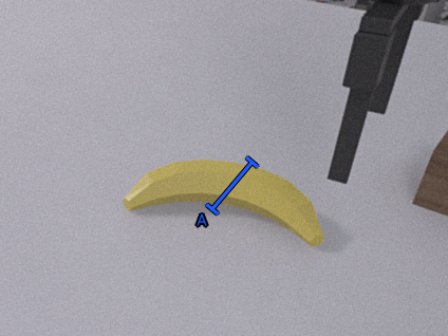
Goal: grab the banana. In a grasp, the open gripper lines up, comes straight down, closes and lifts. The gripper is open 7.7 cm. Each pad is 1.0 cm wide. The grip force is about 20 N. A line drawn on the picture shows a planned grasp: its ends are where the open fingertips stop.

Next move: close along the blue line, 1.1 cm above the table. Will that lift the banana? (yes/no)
yes
